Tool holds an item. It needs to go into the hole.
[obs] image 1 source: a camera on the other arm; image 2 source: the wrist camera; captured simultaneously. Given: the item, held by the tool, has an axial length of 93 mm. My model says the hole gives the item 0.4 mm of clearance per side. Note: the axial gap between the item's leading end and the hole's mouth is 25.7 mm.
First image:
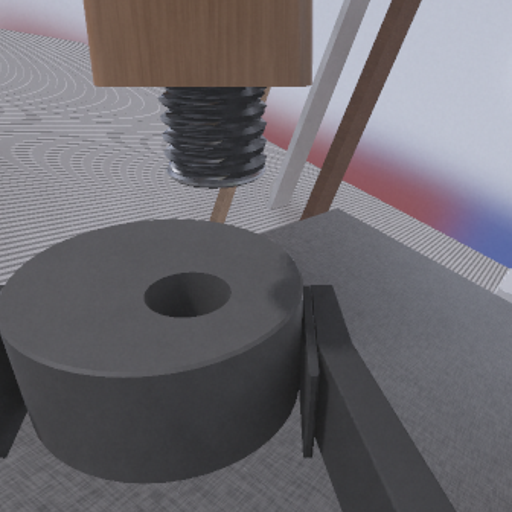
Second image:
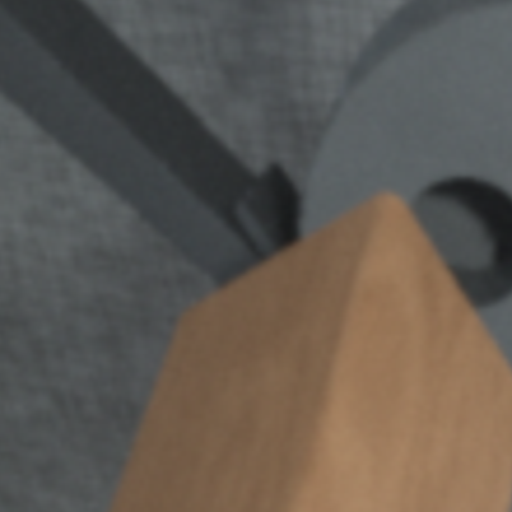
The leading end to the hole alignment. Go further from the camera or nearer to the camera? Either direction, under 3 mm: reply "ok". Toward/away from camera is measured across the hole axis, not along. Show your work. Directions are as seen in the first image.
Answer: The first image: leading end at (216, 171), hole at (187, 293)
The second image: leading end at (370, 311), hole at (465, 244)
Let g be the gap along the axis, d the offset away from the first image's camera, and s the offset to the right in the first image
s ≈ 6.6 mm
In the first image it looks 18.6 mm out along the axis: 0.86 g + 0.51 d - 0.02 s = 18.6
In the second image it looks -9.2 mm across the axis (right is positive): 0.75 d - 0.66 s = -9.2
Solving: g = 25.6 mm, d = -6.5 mm
So: further
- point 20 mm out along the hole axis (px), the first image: (177, 193)
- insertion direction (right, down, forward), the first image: [0.00, 0.81, 0.59]
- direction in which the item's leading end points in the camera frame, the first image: [0.00, 0.81, 0.59]
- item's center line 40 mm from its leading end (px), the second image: (328, 470)
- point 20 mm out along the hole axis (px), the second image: (457, 302)
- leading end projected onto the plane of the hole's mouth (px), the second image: (391, 236)
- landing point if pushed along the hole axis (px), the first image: (224, 309)
